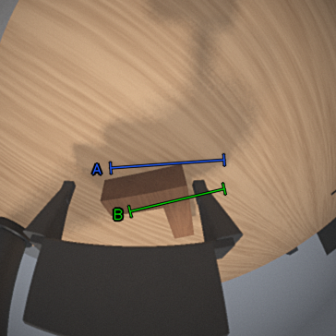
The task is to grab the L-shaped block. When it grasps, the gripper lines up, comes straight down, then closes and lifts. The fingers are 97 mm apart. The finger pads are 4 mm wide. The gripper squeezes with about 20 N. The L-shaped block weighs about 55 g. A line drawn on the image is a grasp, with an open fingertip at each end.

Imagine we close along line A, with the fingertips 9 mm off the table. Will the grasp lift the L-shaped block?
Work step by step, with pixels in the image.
Open fingertips: (110, 168) and (224, 159)
Way in: clear.
Between the pads: nothing. They close 6 mm to the side of it.
Answer: No
